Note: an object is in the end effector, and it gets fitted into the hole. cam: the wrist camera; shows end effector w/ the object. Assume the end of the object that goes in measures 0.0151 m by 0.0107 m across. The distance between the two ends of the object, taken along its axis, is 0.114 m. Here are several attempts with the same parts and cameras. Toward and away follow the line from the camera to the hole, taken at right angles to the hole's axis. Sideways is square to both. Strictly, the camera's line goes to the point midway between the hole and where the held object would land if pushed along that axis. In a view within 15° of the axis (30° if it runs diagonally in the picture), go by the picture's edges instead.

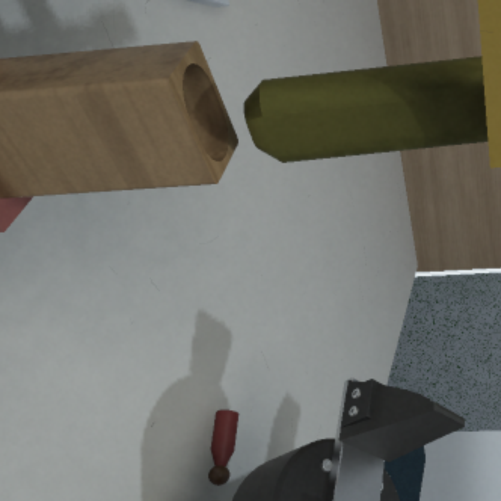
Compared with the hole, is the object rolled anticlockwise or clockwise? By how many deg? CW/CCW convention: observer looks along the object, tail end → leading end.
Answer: anticlockwise, 1°
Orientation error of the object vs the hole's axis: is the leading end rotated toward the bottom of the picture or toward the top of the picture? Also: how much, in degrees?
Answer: down, 1°
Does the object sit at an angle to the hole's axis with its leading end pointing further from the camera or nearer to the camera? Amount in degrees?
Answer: nearer, 4°

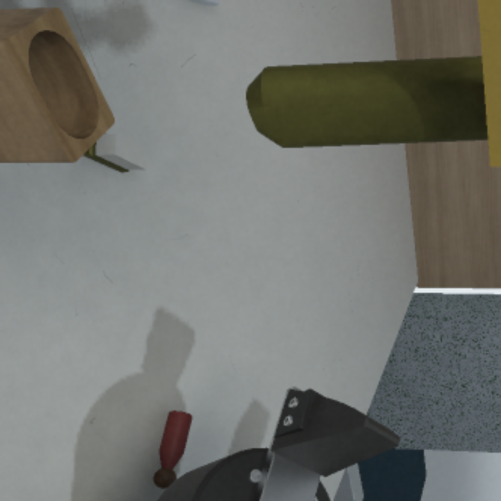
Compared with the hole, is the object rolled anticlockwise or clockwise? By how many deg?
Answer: anticlockwise, 10°
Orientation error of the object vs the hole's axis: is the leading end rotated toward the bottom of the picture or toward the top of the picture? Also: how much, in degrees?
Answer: down, 1°
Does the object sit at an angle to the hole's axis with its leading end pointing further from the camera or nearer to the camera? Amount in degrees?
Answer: nearer, 3°

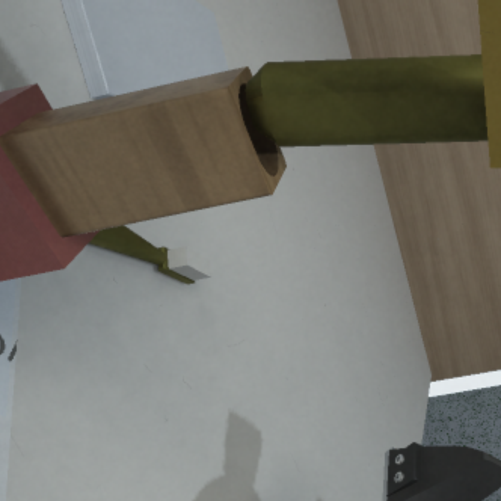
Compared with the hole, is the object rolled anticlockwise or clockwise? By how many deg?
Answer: anticlockwise, 6°
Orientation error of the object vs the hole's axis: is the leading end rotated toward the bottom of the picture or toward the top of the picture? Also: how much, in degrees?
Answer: up, 9°

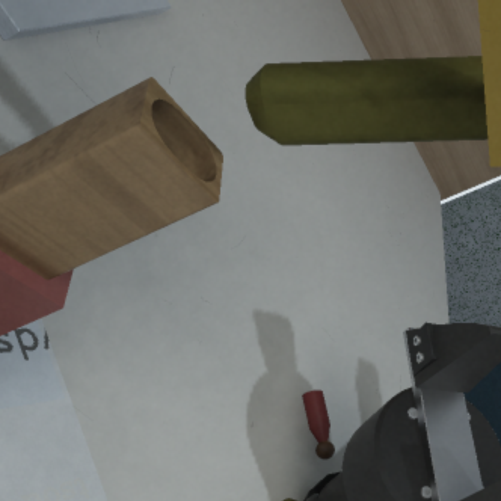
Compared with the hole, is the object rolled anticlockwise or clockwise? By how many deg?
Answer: 0°
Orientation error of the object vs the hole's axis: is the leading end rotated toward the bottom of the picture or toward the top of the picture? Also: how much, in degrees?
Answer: up, 21°

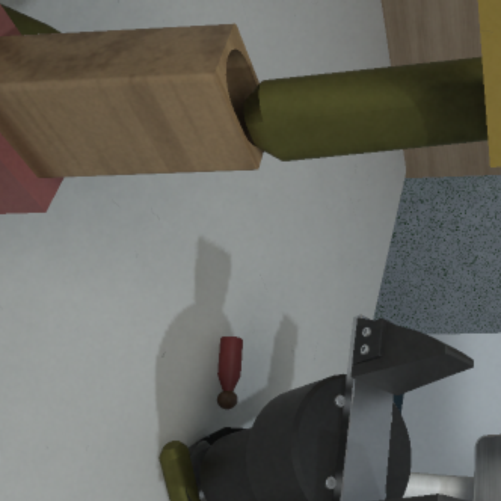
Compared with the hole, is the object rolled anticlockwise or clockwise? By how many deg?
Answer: 0°
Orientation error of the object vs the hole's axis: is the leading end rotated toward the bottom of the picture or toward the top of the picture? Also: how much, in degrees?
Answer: down, 3°
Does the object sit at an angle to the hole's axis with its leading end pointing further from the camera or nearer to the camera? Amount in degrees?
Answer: nearer, 3°

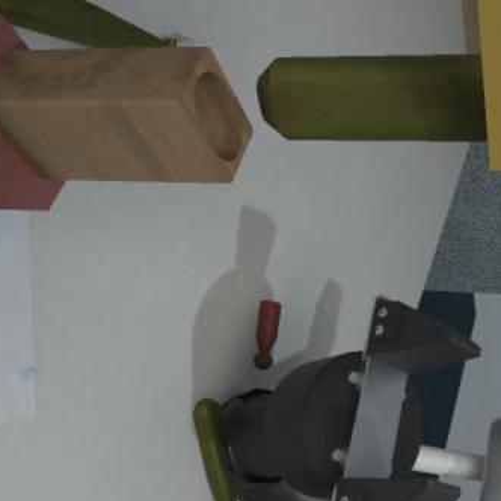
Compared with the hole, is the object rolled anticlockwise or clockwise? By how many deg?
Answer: clockwise, 29°
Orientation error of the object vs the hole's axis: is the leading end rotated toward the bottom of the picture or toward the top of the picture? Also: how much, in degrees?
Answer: 0°
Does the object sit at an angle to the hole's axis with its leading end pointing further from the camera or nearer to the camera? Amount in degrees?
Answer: 0°
